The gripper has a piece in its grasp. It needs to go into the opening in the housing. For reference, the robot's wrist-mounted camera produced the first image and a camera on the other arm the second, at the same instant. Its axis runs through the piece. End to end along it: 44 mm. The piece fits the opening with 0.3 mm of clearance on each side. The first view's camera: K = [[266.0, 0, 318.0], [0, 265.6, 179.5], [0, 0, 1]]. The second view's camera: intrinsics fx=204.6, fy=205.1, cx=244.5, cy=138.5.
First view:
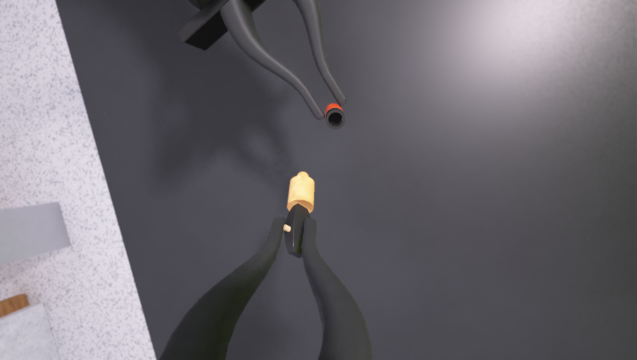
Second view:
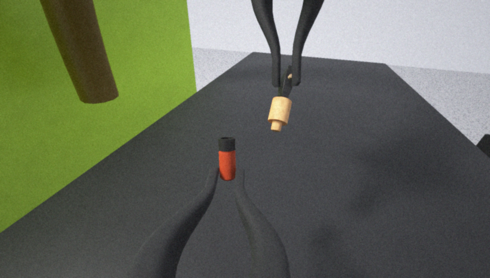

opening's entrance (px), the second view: (226,138)
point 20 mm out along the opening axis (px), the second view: (225,101)
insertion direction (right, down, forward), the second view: [0.02, 0.98, 0.19]
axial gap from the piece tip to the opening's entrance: 1.3 mm
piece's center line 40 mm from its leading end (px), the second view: (288,73)
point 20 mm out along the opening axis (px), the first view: (337,128)
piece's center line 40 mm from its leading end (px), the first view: (297,245)
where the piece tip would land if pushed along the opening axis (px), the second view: (275,132)
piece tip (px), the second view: (275,130)

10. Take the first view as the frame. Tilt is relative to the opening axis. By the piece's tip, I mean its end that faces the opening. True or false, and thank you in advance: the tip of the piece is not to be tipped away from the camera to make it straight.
False

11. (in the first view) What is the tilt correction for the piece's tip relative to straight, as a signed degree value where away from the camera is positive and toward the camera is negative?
+26°
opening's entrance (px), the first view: (335,119)

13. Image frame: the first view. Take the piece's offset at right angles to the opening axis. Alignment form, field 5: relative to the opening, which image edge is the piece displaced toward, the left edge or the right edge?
Left edge
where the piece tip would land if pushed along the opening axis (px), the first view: (303,174)

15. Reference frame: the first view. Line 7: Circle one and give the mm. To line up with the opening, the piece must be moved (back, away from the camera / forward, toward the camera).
Forward, toward the camera, 29.1 mm

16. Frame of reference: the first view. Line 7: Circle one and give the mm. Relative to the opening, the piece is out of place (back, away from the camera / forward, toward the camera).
Back, away from the camera, 29.1 mm
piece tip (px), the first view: (302,175)

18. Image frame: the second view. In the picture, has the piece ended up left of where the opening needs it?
No

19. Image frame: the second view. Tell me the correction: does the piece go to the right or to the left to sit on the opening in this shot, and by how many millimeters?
To the left, 29.1 millimeters
